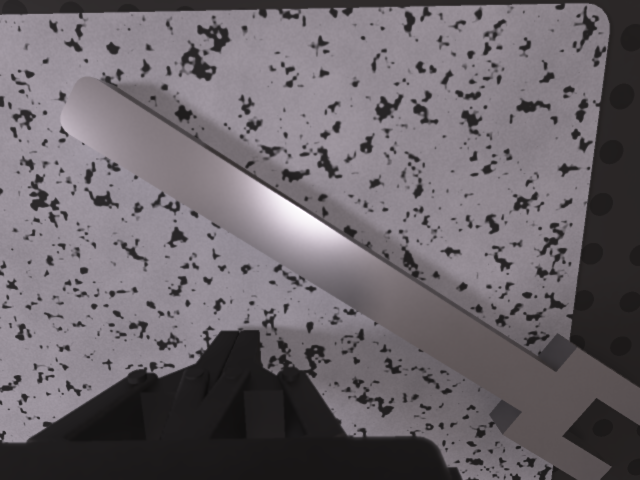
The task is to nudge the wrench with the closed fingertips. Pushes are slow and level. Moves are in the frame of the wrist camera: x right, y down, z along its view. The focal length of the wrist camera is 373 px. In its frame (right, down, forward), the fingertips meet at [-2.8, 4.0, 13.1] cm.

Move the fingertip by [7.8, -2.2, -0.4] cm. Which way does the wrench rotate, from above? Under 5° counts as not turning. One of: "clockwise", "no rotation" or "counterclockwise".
no rotation

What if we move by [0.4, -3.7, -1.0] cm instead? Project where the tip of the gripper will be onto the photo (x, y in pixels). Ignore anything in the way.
[246, 248]

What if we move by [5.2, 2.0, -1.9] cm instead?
[399, 437]
